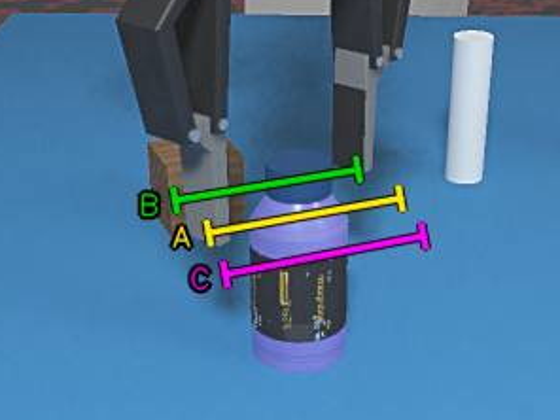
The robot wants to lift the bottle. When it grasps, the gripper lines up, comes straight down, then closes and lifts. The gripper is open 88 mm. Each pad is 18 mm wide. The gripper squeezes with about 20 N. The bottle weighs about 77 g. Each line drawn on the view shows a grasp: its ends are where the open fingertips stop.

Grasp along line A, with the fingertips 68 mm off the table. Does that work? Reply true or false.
true
